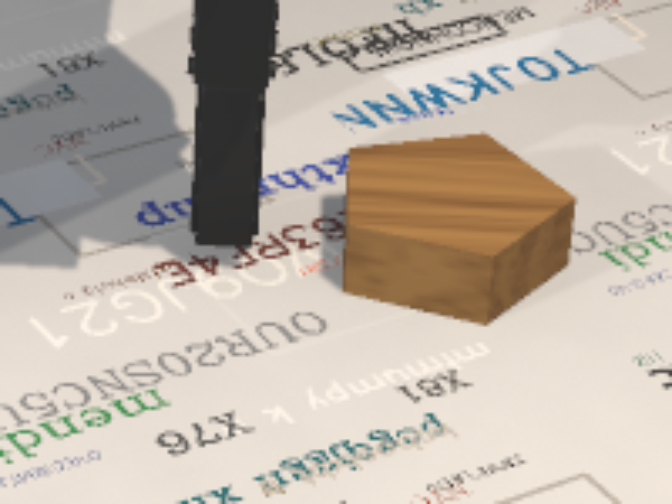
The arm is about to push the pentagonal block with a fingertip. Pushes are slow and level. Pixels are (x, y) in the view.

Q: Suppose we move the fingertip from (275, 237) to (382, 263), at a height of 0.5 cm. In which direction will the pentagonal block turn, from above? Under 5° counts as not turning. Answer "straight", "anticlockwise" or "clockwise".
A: anticlockwise
